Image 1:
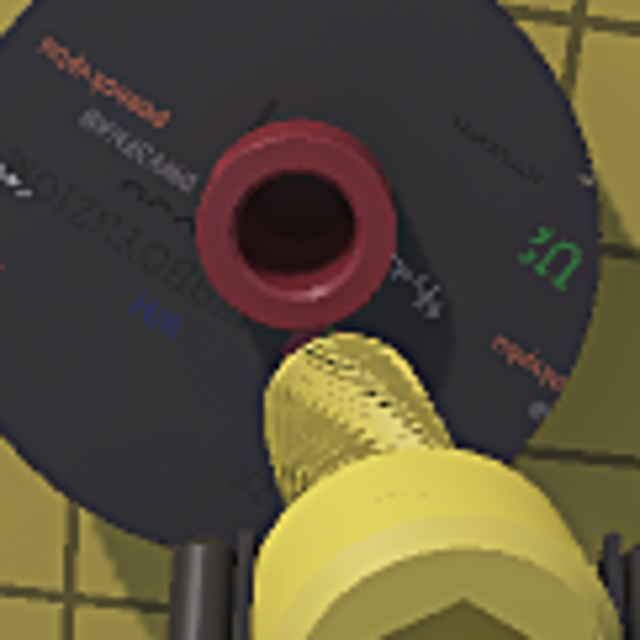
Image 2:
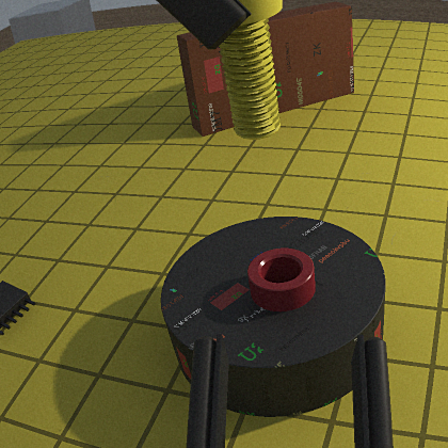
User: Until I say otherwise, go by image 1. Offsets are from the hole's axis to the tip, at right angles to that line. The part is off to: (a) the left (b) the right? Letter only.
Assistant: b
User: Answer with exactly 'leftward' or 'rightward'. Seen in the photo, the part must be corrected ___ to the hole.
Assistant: leftward
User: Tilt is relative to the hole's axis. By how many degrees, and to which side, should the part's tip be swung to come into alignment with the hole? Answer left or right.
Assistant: 7 degrees, right
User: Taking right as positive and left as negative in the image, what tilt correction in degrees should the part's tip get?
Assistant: 7°
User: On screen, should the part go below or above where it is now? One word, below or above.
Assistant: above
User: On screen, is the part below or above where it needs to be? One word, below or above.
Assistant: below
